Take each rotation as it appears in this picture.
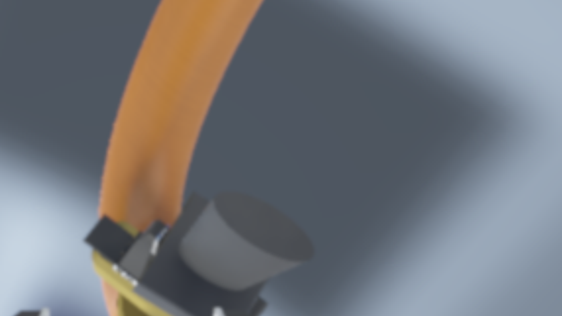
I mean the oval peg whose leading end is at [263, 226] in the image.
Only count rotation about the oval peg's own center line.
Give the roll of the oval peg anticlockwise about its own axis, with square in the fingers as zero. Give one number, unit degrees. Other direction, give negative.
6
